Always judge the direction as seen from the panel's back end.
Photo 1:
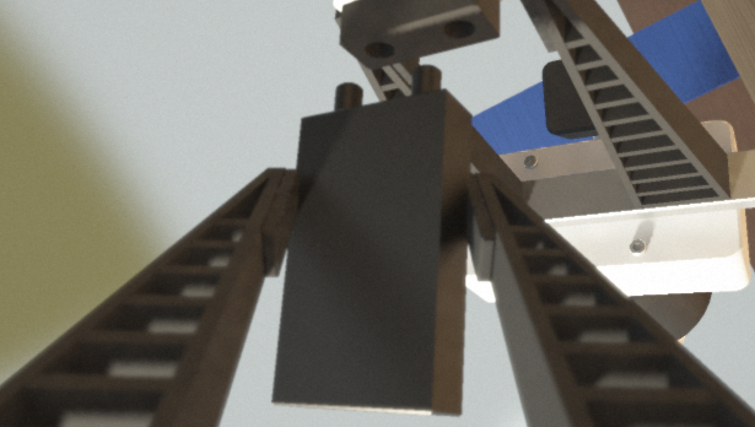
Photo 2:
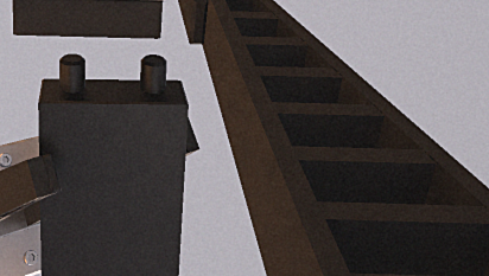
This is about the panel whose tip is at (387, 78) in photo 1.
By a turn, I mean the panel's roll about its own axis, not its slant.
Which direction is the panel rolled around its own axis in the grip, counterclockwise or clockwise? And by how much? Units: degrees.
counterclockwise, 31.2°

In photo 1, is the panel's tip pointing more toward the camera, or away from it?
away

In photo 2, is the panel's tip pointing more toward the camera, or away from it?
toward
